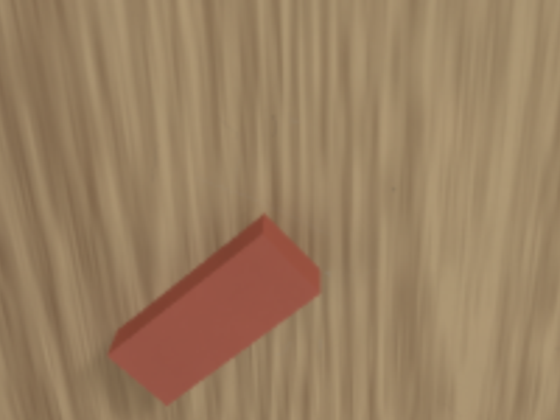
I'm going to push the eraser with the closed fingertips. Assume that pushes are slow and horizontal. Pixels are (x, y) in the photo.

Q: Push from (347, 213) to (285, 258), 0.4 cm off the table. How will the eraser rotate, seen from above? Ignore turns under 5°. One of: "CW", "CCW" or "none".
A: none
